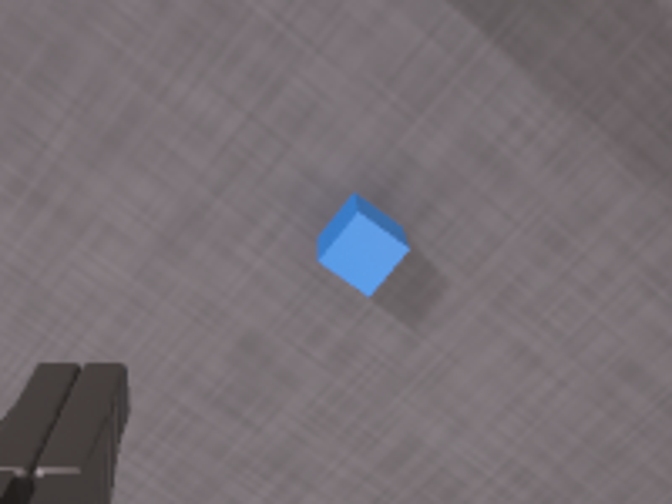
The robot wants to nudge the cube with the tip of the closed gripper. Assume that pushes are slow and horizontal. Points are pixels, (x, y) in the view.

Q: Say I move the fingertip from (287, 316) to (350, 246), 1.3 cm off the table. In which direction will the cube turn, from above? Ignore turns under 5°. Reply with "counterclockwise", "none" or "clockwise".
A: clockwise
